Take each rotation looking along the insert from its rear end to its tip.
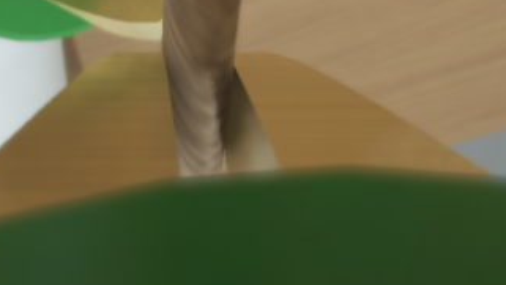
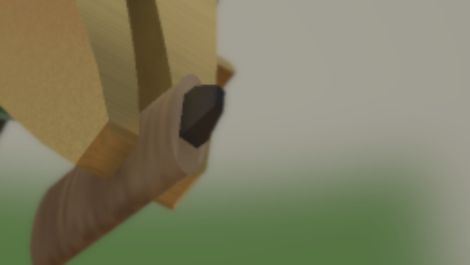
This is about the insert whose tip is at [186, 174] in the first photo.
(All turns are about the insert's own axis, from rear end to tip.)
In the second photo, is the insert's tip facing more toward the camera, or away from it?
toward

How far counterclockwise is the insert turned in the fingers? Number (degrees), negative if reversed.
9
